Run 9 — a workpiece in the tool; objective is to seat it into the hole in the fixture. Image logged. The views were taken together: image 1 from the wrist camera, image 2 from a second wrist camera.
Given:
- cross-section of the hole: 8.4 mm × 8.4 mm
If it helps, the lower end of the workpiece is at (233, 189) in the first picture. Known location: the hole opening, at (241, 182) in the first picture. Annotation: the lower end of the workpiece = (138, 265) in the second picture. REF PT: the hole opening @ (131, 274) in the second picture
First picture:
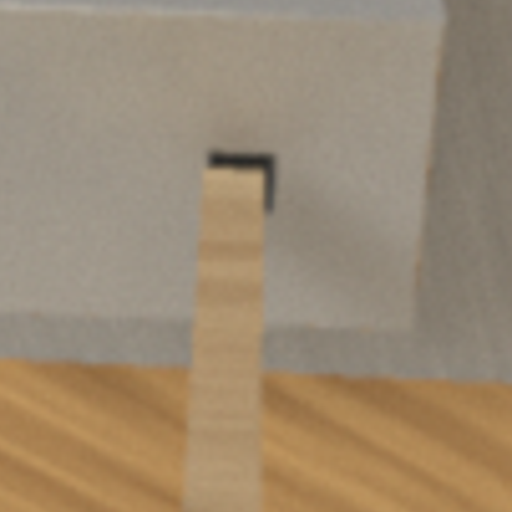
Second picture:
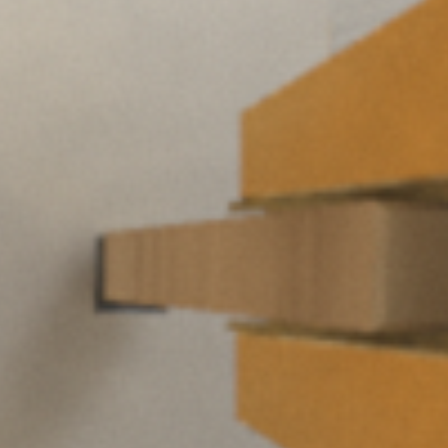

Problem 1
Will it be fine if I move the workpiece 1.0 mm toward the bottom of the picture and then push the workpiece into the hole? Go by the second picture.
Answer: No. Tilt the workpiece's rear end 10° further from the camera, pivoting on its leading end. Then make that move, and slide it straight in.
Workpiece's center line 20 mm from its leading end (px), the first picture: (228, 316)
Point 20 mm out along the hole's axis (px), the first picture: (238, 283)
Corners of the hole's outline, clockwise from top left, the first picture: (207, 151), (276, 154), (274, 212), (206, 209)
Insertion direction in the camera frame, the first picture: [0.06, -0.47, 0.88]
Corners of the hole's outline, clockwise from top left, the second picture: (95, 236), (168, 236), (167, 312), (94, 312)
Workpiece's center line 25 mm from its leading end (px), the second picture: (206, 266)
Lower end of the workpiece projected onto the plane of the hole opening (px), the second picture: (132, 265)
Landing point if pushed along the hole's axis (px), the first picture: (233, 181)
